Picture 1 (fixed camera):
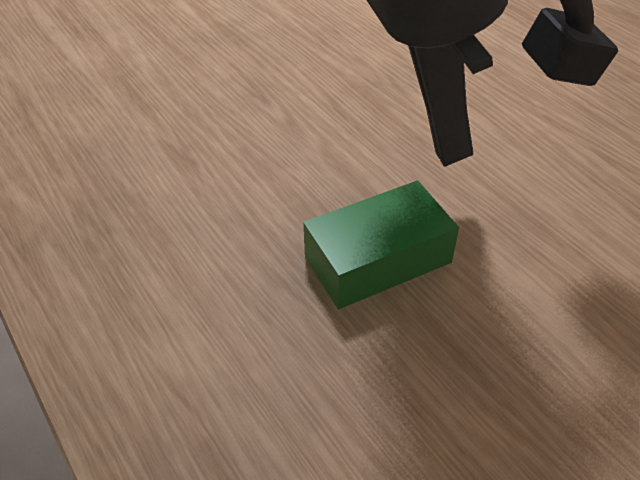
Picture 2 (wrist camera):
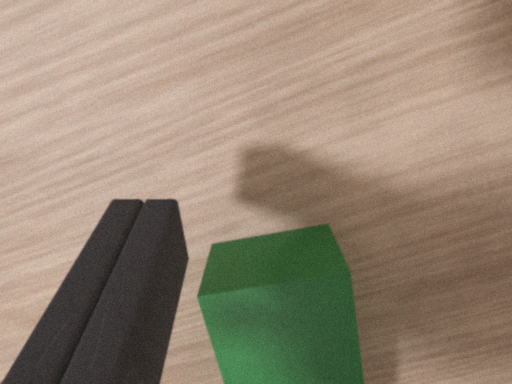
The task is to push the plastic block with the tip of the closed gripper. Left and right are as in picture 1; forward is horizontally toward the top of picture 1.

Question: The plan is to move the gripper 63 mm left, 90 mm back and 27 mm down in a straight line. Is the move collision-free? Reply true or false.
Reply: false
